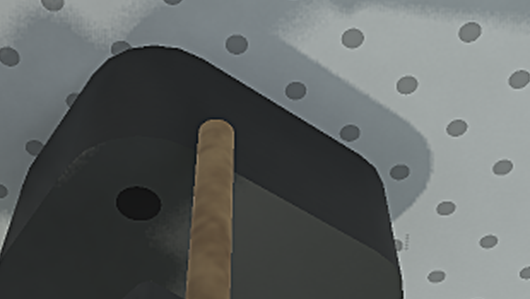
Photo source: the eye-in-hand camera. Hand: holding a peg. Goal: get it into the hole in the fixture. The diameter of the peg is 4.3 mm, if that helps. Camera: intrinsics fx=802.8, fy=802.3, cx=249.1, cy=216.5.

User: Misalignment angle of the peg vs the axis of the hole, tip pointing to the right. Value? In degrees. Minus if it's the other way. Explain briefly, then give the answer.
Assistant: Tip at (216, 133)
20 mm back along its center line: (210, 248)
If it were straight, that would be at (210, 248)
The difference has a component of 0.0 px to the right
At about 9.74 px/mm, that's 0.0 / 9.74 = 0.0 mm
Its tail end leans asin(0.0 / 20) = 0° that way
So: 0

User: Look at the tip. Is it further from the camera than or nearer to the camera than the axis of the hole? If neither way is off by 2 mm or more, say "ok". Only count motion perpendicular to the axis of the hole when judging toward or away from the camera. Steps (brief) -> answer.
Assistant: Tip at (216, 133), hole at (138, 204)
Gap along the axis ≈ 0.2 mm
Pushed straight in, it lands at (216, 133)
Its miss has a component of 79.2 px nearer to the camera
Scale that way ≈ 6.2 px/mm
Offset = 79.2 / 6.2 = 12.8 mm
So: Nearer

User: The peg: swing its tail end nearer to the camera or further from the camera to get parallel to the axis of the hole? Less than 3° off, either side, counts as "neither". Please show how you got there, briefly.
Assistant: Tip at (216, 133)
20 mm back along its center line: (210, 248)
If it were straight, that would be at (210, 248)
The difference has a component of 0.0 px further from the camera
At about 7.04 px/mm, that's 0.0 / 7.04 = 0.0 mm
Its tail end leans asin(0.0 / 20) = 0° that way
So: neither
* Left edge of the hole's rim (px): (115, 201)
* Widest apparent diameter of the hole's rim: 46 px
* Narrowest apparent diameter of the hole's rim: 34 px
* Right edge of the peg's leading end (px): (233, 135)
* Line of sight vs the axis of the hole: 41°
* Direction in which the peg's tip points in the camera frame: [0.00, -0.66, 0.75]
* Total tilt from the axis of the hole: 0°
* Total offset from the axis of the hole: 15.5 mm
